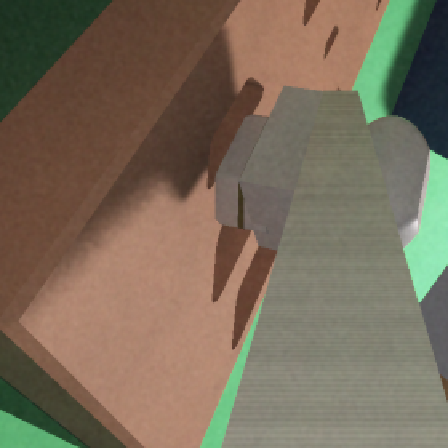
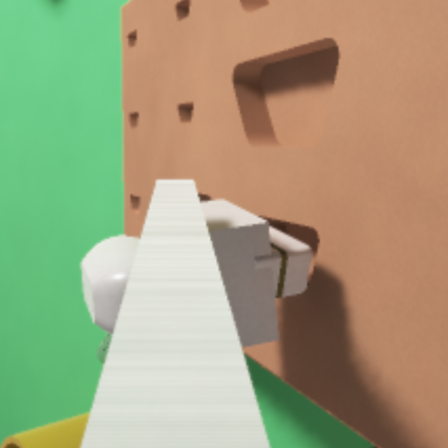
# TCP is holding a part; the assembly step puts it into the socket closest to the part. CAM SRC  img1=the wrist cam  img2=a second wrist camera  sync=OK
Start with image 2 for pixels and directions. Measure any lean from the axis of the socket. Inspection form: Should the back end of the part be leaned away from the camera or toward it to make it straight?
The back end should be leaned 6° toward the camera.
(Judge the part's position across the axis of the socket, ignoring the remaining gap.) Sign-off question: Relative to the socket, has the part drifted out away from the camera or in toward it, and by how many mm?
In toward the camera, 7.1 mm
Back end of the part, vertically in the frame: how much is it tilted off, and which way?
4°, down
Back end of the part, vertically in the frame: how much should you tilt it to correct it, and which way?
4°, up
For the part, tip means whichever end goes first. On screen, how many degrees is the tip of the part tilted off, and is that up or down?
4°, up
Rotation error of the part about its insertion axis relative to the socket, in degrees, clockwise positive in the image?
+5
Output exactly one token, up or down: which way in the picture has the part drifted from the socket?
down
